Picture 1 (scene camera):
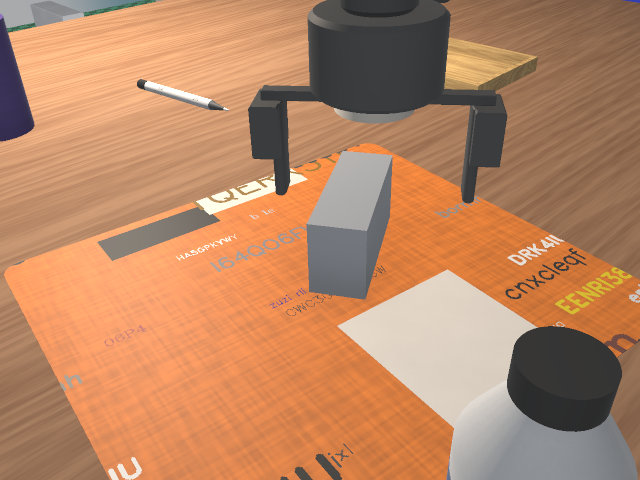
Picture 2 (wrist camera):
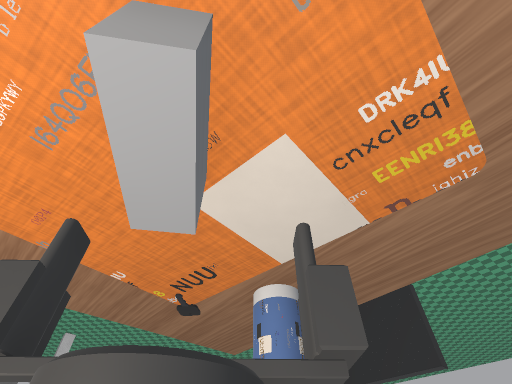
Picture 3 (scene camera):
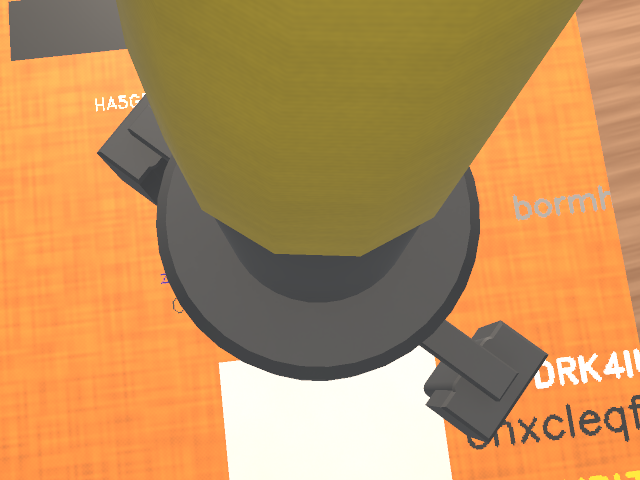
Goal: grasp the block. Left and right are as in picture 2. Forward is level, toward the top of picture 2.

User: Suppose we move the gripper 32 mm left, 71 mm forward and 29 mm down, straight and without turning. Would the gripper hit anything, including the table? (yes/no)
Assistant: no
